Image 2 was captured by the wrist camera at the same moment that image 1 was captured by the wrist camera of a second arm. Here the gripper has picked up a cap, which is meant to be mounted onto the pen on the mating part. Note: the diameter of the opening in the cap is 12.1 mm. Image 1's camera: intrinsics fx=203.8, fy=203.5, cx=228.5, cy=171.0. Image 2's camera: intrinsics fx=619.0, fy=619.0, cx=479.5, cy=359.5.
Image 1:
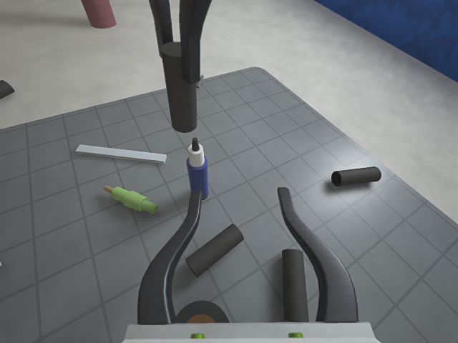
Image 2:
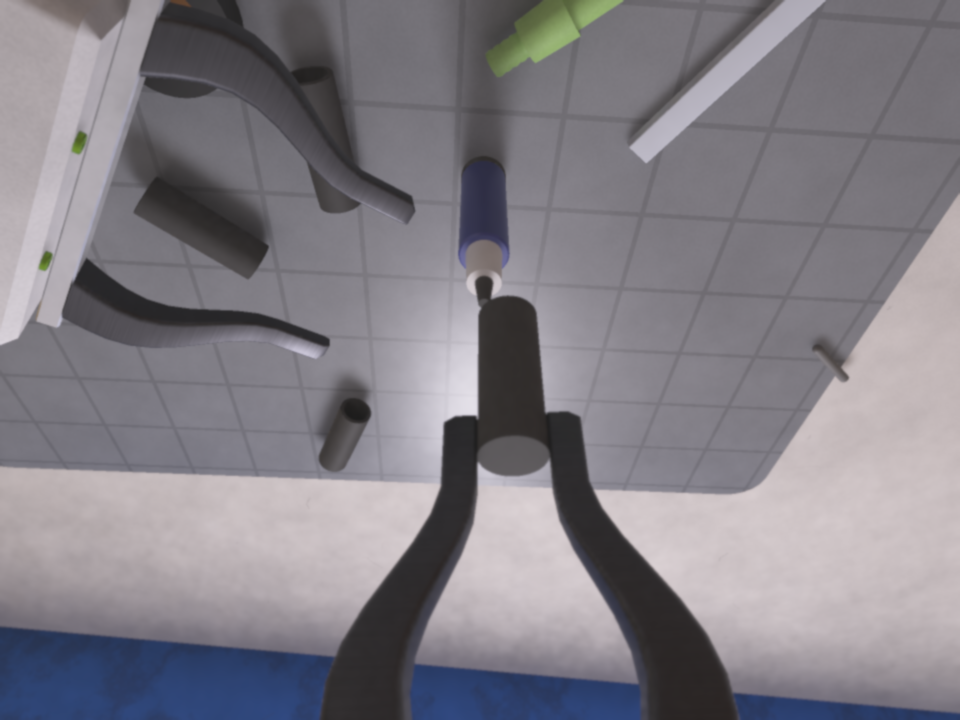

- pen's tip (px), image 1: (194, 139)
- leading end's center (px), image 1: (184, 124)
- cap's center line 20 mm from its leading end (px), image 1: (182, 95)
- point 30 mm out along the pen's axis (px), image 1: (191, 98)
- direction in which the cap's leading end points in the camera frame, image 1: [-0.11, 0.60, 0.79]
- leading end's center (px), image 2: (507, 316)
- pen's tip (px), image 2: (484, 303)
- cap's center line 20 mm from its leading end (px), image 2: (509, 374)
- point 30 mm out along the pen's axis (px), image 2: (484, 383)
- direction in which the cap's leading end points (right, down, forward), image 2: [0.00, -0.74, 0.68]
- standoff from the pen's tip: 9 mm
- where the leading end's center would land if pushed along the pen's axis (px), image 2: (506, 295)
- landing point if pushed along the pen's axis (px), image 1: (186, 135)
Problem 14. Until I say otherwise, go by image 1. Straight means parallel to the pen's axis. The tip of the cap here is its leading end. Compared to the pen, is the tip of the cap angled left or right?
Left.
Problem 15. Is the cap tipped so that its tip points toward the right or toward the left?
Its tip points toward the left.
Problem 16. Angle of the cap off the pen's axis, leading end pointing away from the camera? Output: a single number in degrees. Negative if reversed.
-1
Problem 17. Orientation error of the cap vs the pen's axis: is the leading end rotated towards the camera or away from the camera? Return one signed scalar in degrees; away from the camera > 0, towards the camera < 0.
-1
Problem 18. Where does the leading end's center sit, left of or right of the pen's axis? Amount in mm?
5 mm left
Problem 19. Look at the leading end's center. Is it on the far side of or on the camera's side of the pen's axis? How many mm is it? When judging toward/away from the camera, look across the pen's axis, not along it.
4 mm to the far side
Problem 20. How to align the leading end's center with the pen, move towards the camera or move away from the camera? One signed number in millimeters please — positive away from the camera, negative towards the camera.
-4
